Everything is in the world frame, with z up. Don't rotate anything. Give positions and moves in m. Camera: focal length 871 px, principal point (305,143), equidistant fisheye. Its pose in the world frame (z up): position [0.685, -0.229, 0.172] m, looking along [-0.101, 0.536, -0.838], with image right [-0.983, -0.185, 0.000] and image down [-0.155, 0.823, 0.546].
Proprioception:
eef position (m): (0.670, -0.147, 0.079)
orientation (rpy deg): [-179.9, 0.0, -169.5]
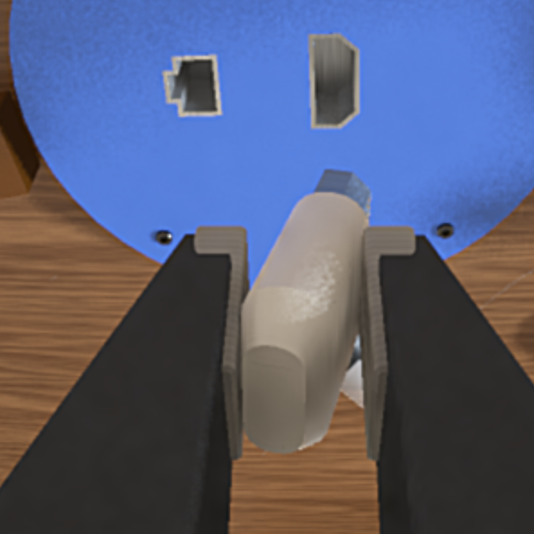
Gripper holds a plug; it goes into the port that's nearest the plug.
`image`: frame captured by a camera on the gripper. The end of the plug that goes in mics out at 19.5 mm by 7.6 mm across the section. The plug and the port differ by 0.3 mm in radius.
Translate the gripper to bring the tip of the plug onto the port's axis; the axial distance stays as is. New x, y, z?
(0.671, -0.149, 0.079)
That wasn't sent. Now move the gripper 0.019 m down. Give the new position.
(0.670, -0.147, 0.060)
